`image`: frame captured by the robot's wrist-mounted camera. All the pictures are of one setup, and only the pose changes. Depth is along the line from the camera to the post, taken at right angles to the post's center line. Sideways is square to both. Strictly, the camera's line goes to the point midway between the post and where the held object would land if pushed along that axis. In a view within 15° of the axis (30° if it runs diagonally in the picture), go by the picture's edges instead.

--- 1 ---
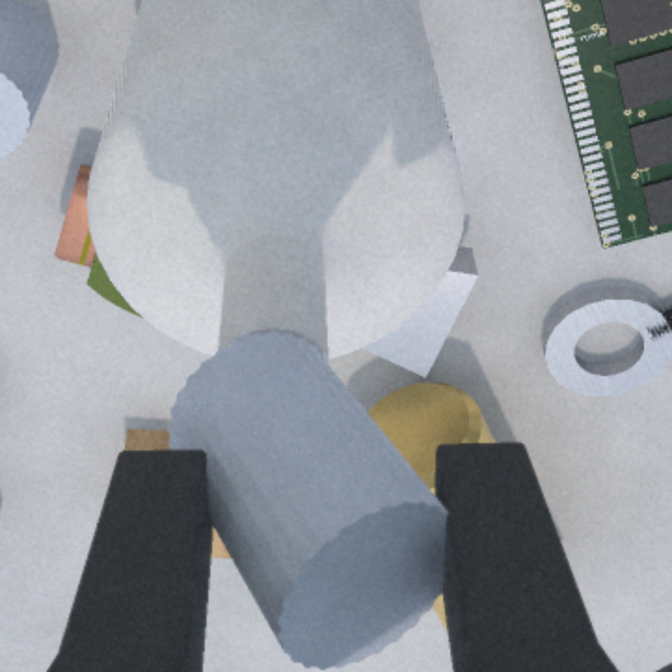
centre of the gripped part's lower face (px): [248, 405]
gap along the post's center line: 5 mm

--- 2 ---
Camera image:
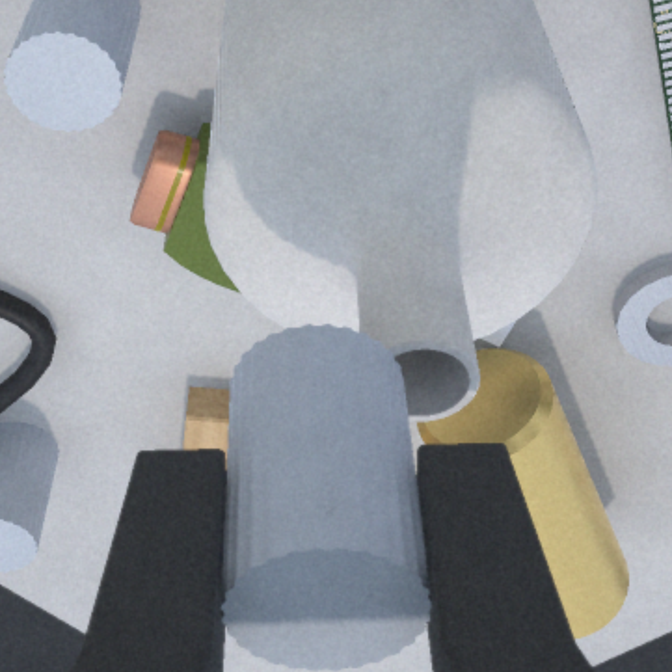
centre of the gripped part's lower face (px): [316, 386]
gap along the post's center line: 0 mm

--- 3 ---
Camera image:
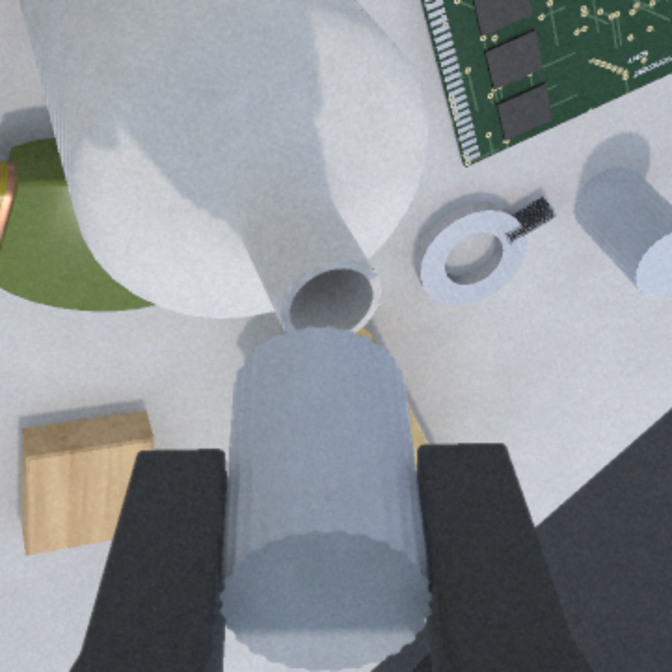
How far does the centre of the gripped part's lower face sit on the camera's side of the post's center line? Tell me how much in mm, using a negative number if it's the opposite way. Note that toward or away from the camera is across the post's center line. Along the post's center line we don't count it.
-1
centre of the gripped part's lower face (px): [319, 393]
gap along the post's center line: 10 mm

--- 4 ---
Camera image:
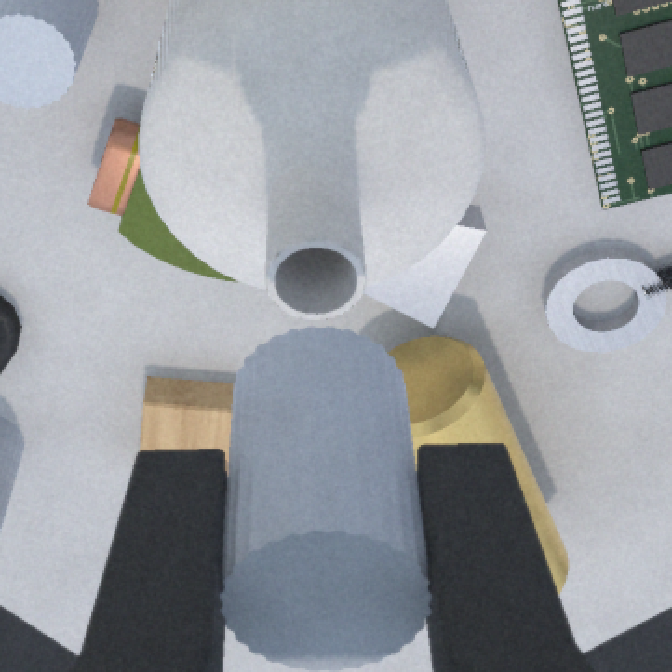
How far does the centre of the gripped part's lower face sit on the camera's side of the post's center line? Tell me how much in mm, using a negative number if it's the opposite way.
0
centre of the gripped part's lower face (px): [319, 393]
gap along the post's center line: 19 mm

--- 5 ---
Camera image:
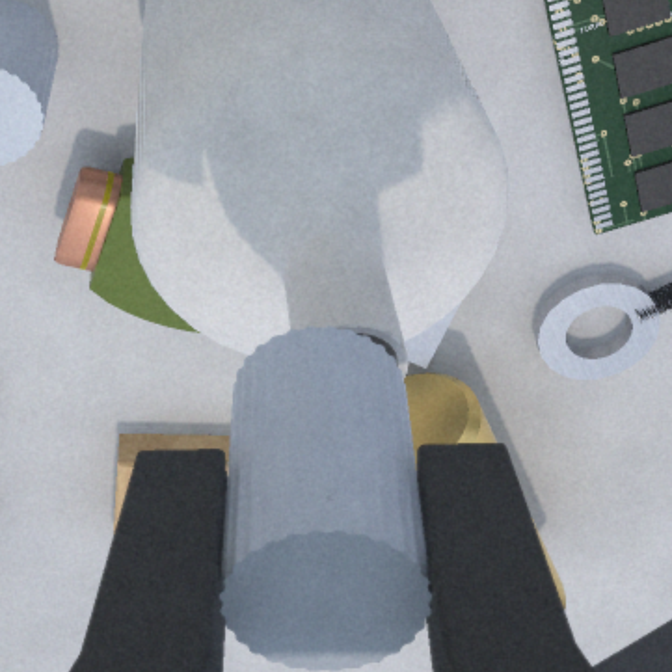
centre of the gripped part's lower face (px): [319, 393]
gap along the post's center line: 3 mm

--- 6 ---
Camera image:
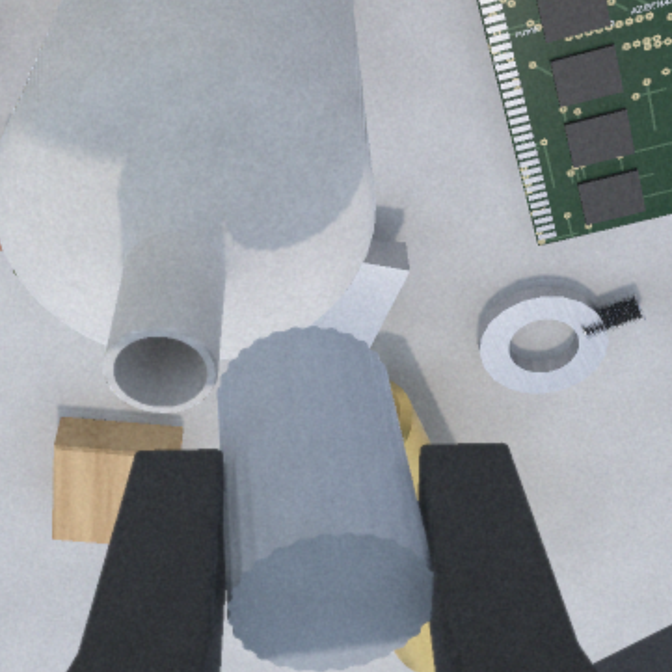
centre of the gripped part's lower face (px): [303, 392]
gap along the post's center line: 2 mm

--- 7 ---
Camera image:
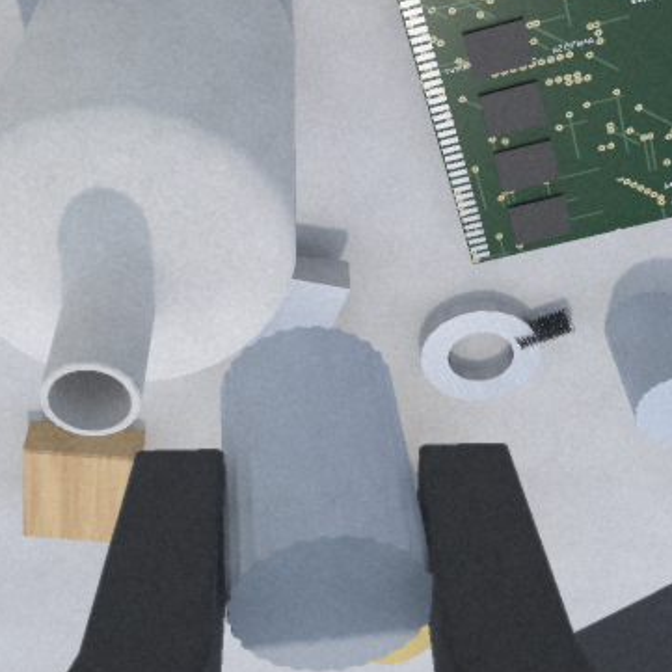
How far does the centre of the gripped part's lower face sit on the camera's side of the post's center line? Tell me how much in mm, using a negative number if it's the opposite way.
16
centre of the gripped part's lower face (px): [306, 391]
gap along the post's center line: 12 mm

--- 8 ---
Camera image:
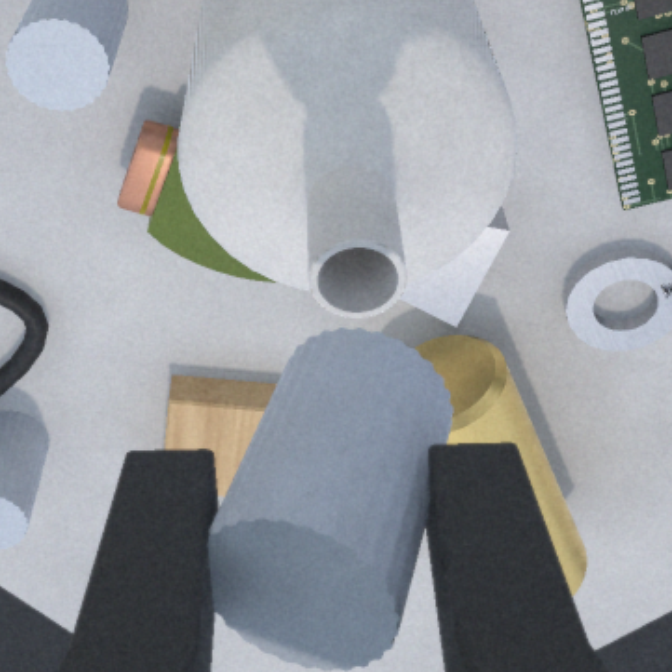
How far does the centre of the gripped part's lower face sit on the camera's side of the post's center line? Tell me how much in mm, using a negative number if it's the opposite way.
2
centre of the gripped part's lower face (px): [367, 397]
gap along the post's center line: 23 mm
